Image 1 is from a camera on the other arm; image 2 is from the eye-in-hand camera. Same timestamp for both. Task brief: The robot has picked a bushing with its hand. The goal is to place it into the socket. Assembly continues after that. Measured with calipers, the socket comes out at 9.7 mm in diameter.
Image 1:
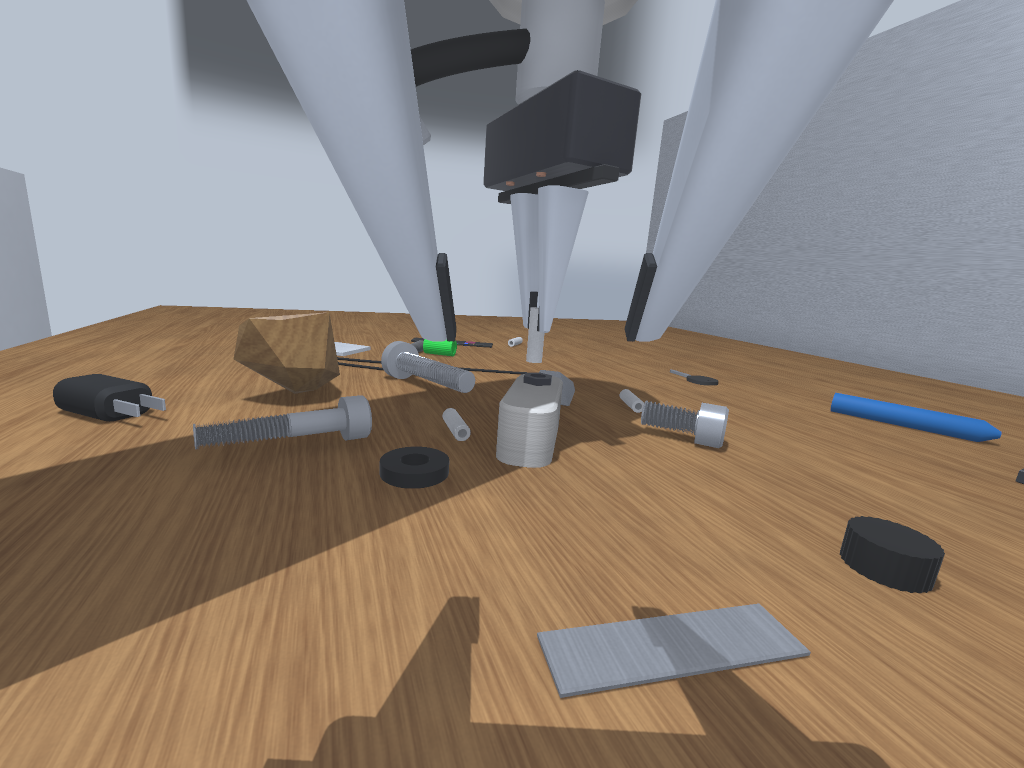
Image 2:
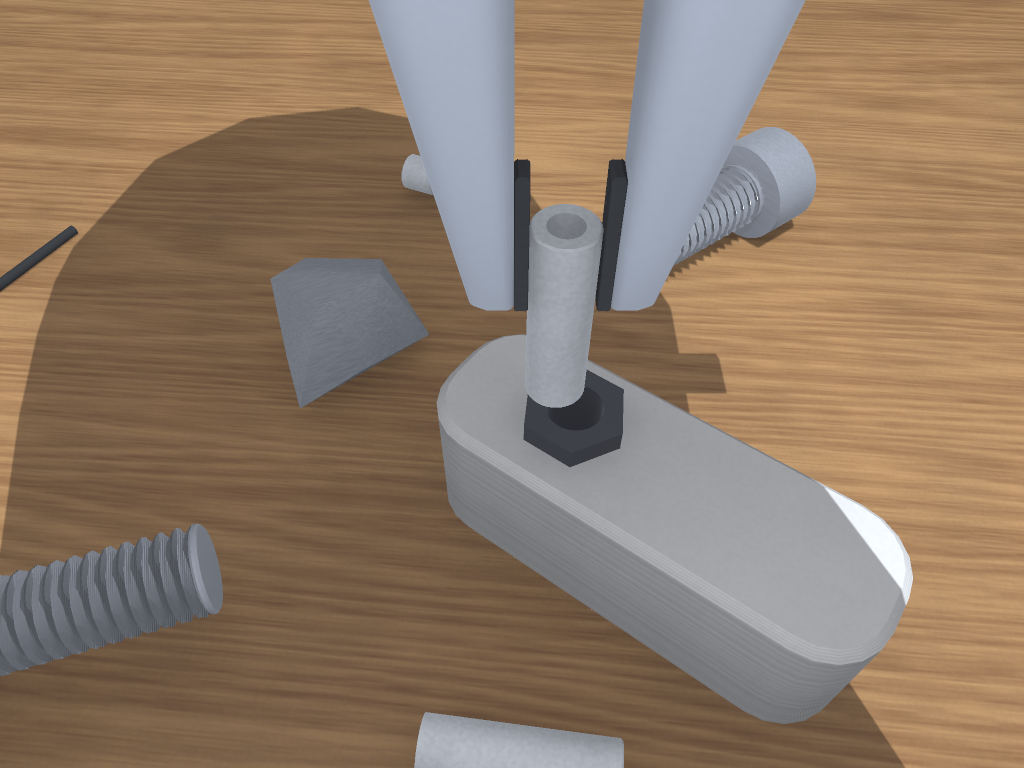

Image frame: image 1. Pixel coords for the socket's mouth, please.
(538, 375)
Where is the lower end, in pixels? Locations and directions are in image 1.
(534, 361)
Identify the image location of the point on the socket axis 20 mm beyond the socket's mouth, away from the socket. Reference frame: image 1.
(541, 342)
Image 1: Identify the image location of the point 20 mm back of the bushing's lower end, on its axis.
(536, 327)
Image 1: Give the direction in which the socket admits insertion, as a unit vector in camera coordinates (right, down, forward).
[-0.07, 0.97, 0.24]
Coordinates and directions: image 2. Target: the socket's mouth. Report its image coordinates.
(574, 406)
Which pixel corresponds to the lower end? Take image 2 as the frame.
(554, 384)
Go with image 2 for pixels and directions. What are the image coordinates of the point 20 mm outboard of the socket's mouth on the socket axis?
(583, 323)
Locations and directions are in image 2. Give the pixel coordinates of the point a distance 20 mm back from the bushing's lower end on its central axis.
(561, 292)
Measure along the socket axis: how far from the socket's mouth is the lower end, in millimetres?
7.9 mm
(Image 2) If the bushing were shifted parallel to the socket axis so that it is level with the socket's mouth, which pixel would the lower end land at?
(552, 414)
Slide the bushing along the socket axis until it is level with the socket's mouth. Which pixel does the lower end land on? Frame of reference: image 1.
(532, 374)
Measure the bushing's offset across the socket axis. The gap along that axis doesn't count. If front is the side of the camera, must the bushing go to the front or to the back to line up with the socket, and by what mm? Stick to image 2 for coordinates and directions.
To the back, 1.9 mm.
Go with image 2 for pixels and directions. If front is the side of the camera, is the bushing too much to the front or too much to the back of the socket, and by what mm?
Too much to the front, 1.9 mm.
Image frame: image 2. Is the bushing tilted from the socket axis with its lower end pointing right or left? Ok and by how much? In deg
0 degrees
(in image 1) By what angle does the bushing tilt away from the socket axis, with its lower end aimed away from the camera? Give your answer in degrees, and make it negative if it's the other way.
0
